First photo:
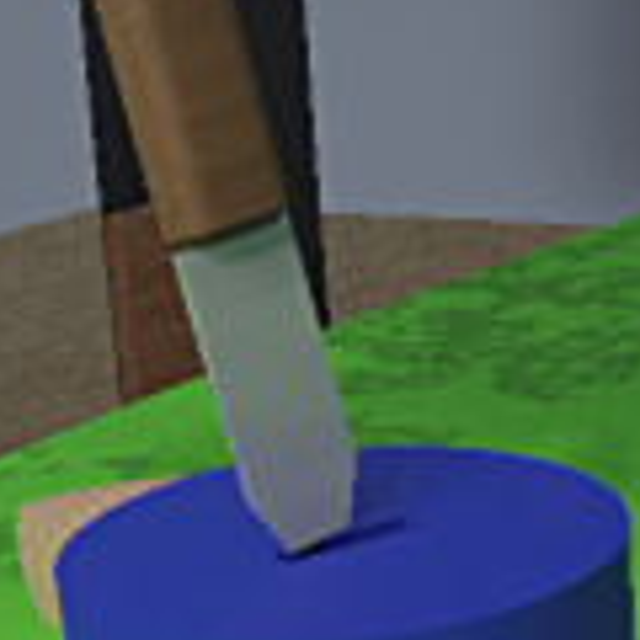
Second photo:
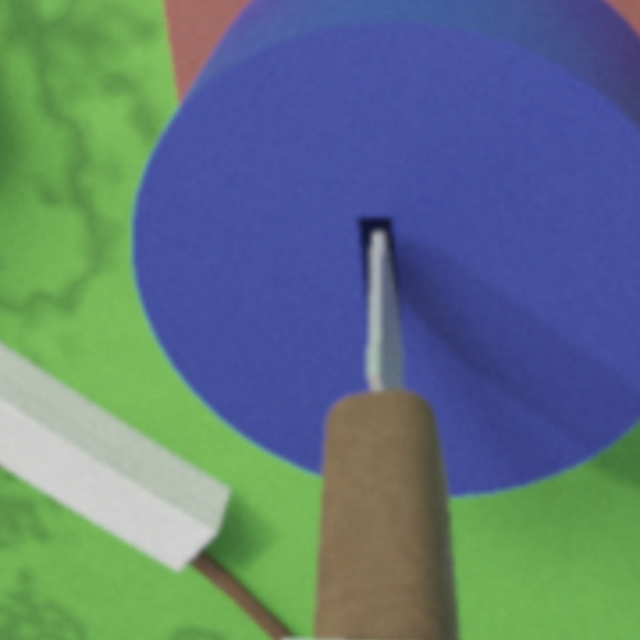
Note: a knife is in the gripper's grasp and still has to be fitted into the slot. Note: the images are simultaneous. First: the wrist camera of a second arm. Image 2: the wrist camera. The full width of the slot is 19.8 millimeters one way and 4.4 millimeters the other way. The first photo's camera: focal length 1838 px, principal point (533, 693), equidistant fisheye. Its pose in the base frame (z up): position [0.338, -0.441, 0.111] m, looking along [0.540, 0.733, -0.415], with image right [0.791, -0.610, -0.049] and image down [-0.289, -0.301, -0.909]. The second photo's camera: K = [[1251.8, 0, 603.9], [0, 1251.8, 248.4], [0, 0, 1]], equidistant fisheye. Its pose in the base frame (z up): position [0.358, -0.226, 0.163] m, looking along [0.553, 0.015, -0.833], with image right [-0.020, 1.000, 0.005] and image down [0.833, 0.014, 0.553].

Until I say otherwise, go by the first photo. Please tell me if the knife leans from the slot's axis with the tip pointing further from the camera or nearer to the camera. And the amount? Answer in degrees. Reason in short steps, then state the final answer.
If it were straight, the knife would be seen about 71° from end-on
It's seen about 74° from end-on
Its rear end leans 74 - 71 = 3° further from the camera, so its tip points nearer to the camera
Answer: nearer, 3 degrees

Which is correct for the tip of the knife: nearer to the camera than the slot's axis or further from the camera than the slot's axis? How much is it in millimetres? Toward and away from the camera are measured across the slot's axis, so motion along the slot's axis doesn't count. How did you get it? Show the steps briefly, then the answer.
The first photo: tip at (320, 538), slot at (347, 539)
The second photo: tip at (388, 265), slot at (380, 282)
Let g be the gap along the axis, d the offset away from the first photo's camera, and s the offset to the right in the first photo
s ≈ -3.4 mm
In the first photo it looks 0.5 mm out along the axis: 0.94 g + 0.33 d = 0.5
In the second photo it looks 0.4 mm across the axis (right is positive): 0.97 d - 0.25 s = 0.4
Solving: g = 0.7 mm, d = -0.5 mm
Answer: nearer, 0.5 mm

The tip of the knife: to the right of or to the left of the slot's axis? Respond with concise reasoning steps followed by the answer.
Tip at (320, 538), slot at (347, 539)
Gap along the axis ≈ 0.7 mm
Pushed straight in, it lands at (320, 543)
Its miss has a component of 27.1 px to the left
Scale that way ≈ 7.93 px/mm
Offset = 27.1 / 7.93 = 3.4 mm
Answer: left

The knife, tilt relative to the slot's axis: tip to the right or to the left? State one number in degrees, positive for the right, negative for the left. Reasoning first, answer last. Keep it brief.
Tip at (320, 538)
50 mm back along its center line: (208, 154)
If it were straight, that would be at (284, 142)
The difference has a component of 78.1 px to the left
At about 8.41 px/mm, that's 78.1 / 8.41 = 9.3 mm
Its rear end leans asin(9.3 / 50) = 11° that way, so its tip points to the right
Answer: 11

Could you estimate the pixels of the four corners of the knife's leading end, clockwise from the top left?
(290, 552), (346, 524), (349, 524), (292, 552)

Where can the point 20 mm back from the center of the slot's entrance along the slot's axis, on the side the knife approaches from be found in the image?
(333, 386)

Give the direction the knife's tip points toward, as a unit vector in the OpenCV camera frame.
[0.24, 0.90, 0.38]

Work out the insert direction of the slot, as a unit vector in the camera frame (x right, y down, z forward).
[0.05, 0.91, 0.41]

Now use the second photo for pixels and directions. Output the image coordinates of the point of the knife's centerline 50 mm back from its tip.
(388, 510)

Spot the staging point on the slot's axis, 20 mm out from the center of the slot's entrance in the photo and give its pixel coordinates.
(356, 383)

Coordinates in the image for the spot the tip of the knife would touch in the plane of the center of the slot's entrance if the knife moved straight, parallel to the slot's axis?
(389, 262)

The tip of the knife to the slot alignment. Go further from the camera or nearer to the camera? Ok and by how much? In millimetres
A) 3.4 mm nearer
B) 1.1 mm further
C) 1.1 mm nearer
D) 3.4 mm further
D

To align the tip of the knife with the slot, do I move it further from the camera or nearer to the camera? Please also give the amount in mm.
further, 3.4 mm
